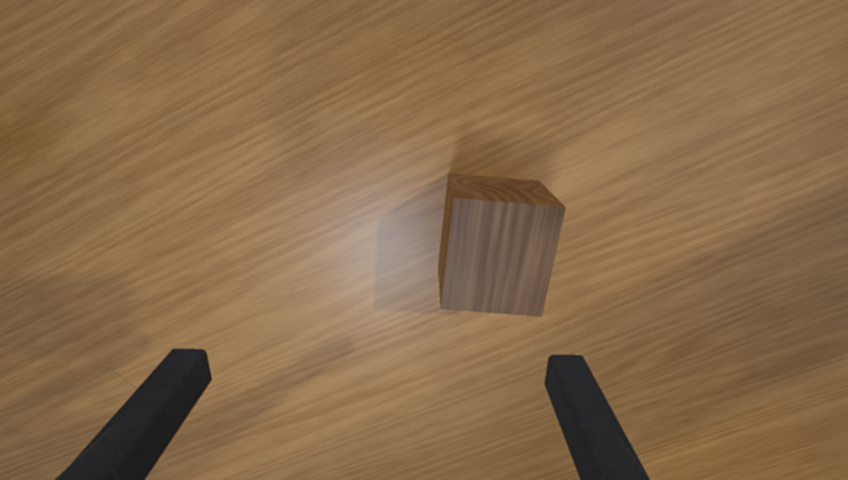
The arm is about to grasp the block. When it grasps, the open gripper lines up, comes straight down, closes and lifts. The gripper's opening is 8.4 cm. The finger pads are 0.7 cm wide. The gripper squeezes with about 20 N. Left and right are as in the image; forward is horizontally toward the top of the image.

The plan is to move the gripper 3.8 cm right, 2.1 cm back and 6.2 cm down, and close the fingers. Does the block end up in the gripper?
No.

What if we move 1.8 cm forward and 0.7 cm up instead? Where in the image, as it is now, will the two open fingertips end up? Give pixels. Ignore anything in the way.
(181, 316) and (562, 322)

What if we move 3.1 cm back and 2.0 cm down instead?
(256, 403) and (519, 407)

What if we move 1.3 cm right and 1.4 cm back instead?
(269, 407) and (589, 411)
